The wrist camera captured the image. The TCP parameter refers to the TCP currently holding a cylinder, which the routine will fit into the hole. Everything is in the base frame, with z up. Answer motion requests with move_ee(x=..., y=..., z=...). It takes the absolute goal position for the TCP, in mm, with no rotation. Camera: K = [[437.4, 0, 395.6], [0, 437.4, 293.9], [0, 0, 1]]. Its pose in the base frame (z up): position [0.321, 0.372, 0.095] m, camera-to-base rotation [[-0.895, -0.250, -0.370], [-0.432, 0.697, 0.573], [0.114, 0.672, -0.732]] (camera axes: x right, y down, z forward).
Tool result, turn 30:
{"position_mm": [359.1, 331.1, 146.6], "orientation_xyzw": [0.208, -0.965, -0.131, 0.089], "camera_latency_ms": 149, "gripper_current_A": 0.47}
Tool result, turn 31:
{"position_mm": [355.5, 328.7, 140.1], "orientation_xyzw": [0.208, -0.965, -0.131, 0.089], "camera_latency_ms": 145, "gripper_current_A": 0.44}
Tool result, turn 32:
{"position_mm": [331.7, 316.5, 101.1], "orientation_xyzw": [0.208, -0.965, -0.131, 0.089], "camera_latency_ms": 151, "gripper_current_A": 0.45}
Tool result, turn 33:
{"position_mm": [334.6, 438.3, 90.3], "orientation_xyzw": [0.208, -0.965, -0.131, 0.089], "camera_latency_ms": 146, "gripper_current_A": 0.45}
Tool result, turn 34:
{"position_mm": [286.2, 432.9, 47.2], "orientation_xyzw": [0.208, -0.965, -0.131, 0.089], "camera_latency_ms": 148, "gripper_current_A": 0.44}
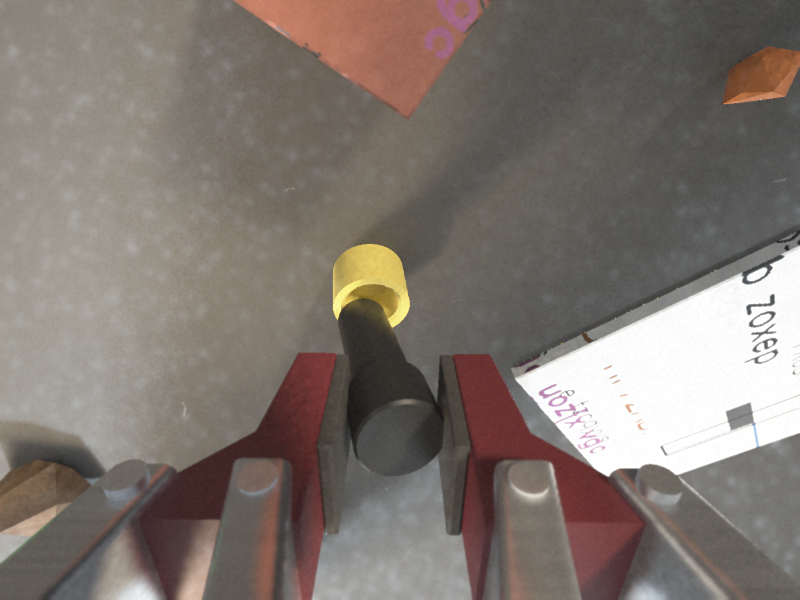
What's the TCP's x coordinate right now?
286.2 mm

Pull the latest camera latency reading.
148 ms

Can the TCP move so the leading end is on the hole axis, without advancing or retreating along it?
move_ee(x=283.6, y=431.6, z=47.2)

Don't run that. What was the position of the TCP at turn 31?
[355.5, 328.7, 140.1]
